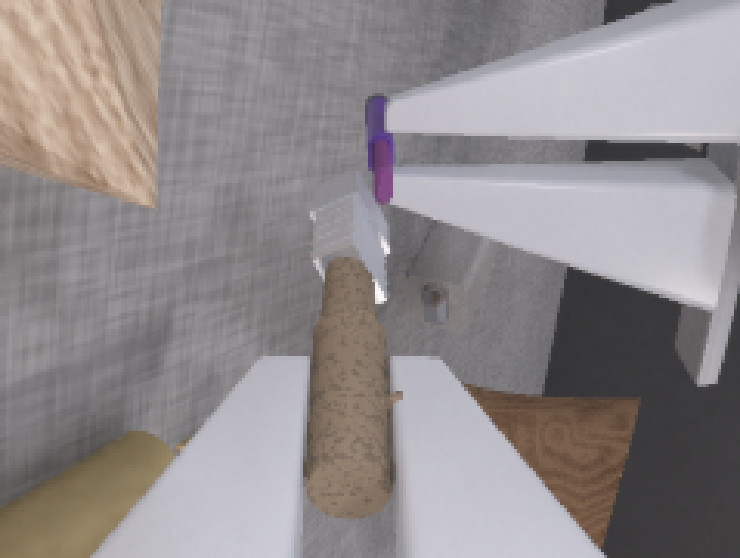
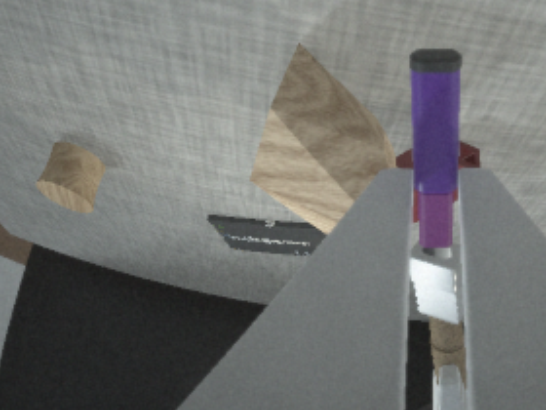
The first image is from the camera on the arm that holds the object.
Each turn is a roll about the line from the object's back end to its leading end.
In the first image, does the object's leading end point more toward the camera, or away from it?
away

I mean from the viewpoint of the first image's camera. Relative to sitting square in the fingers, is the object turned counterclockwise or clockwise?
counterclockwise

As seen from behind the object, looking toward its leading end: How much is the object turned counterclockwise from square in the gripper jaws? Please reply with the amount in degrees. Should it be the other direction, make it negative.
27

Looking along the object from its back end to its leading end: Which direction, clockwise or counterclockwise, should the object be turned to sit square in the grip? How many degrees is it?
clockwise, 27°

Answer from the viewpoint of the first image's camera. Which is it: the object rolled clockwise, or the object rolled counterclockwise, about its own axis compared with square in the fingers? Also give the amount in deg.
counterclockwise, 27°
